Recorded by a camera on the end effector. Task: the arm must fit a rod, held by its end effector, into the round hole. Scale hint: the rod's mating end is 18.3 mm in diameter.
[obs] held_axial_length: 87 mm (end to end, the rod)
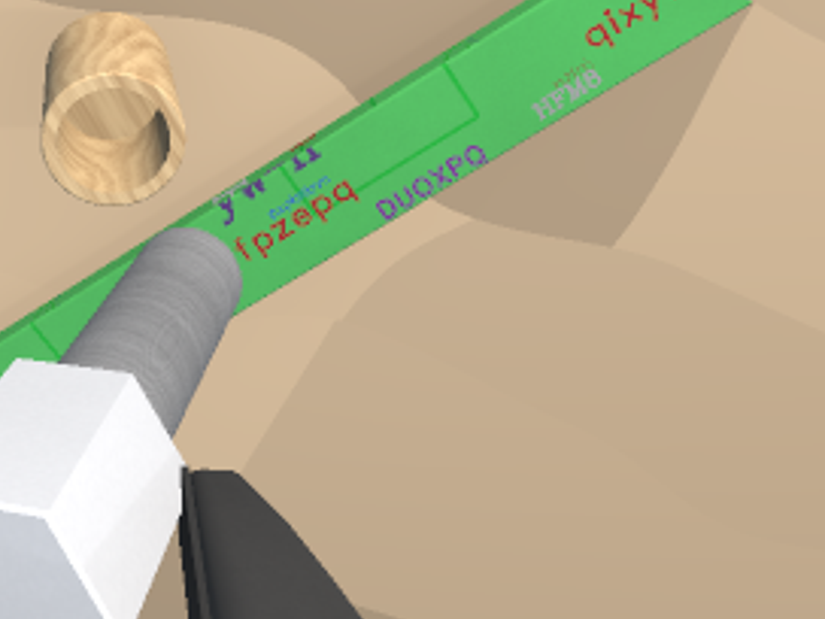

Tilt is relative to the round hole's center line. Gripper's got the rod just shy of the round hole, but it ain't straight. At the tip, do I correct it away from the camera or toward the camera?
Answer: Toward
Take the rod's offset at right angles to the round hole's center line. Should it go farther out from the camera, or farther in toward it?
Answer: Farther in toward the camera, 25.3 mm.
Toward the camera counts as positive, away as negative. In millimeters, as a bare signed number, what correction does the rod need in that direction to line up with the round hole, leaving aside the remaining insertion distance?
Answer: 25.3
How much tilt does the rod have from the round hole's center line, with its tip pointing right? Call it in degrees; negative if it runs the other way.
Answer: 18
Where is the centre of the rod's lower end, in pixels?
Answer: (188, 278)
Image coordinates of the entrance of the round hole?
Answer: (113, 141)
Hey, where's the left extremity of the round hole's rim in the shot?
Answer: (56, 149)
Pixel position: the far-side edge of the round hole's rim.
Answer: (120, 192)
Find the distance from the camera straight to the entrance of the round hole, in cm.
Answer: 19.1 cm
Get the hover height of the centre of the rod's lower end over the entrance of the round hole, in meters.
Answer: 0.0032
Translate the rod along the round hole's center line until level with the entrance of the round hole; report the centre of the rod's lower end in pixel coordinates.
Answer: (187, 268)
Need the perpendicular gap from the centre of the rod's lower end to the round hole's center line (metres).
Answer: 0.0270
